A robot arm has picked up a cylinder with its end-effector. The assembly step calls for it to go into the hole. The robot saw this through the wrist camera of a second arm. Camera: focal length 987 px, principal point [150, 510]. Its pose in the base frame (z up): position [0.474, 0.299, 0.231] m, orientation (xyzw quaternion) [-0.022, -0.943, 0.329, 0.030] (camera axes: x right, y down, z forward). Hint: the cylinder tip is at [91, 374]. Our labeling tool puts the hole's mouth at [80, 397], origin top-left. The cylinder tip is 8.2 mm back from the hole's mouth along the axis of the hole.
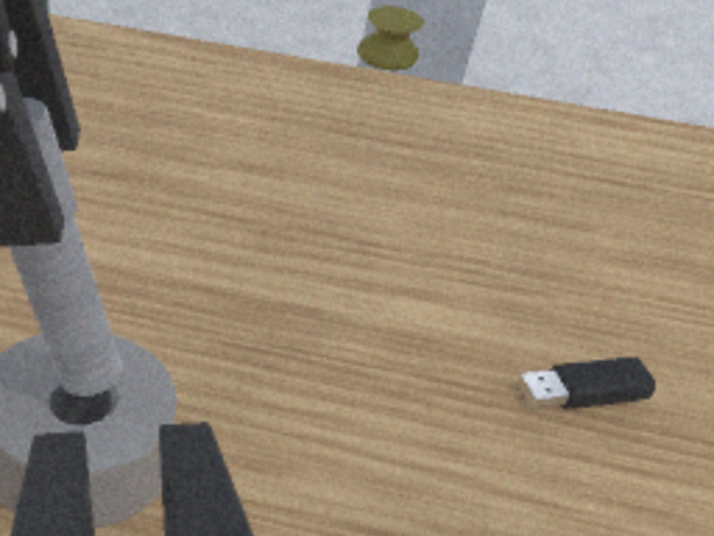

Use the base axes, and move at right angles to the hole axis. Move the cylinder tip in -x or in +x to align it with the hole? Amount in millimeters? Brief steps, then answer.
Move right ≈ -3.3 mm, along [-1.00, 0.01, 0.00]
Move away from the camera ≈ -1.1 mm, along [-0.01, -1.00, 0.00]
x: -3.3 × -1.0 + -1.1 × -0.01 = 3.3 mm
=> +x, 3.3 mm
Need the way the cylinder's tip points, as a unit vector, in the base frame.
[-0.26, 0.06, -0.96]
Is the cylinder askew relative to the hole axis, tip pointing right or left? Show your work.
Tip at [91, 374]
30 mm back along its center line: [61, 288]
If it were straight, that would be at [91, 290]
The difference has a component of 29.8 px left
At about 3.82 px/mm, that's 29.8 / 3.82 = 7.8 mm
Its top leans asin(7.8 / 30) = 15° that way, so its tip points right
=> Right
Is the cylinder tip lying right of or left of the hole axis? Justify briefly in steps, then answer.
Tip at [91, 374], hole at [80, 397]
Gap along the axis ≈ 8.2 mm
Pushed straight in, it lands at [91, 394]
Its miss has a component of 11.3 px right
Scale that way ≈ 3.43 px/mm
Offset = 11.3 / 3.43 = 3.3 mm
=> Right
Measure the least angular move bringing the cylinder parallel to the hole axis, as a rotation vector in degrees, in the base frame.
[-4, -15, 0]
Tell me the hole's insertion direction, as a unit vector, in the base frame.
[0.00, 0.00, -1.00]
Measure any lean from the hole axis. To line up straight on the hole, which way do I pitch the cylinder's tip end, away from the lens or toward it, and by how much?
Away from the lens, 4°
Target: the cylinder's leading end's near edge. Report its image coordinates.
[91, 395]
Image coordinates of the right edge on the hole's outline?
[112, 397]
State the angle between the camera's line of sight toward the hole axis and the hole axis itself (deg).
45 degrees
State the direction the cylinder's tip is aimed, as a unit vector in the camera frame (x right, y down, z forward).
[0.22, 0.64, 0.73]
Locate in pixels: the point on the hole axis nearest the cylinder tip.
[80, 376]
